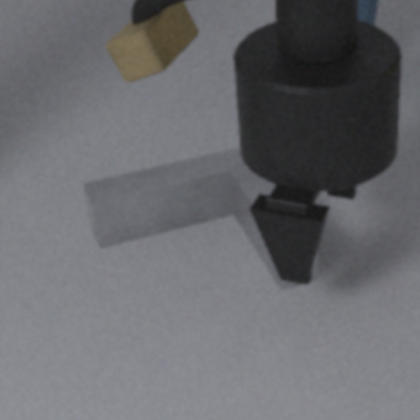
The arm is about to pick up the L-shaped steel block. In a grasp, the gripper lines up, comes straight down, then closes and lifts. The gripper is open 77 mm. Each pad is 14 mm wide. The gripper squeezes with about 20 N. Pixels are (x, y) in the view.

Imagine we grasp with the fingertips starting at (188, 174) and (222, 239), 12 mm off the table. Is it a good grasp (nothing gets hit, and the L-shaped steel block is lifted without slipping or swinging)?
Yes.
